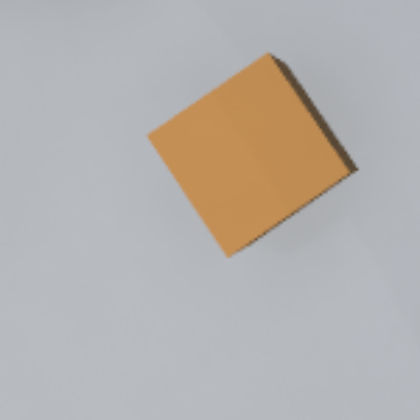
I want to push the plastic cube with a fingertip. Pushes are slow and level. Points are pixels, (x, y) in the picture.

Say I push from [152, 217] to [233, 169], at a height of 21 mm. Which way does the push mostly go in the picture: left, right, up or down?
right

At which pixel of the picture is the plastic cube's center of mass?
[259, 153]

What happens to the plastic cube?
It slides along with almost no turn.
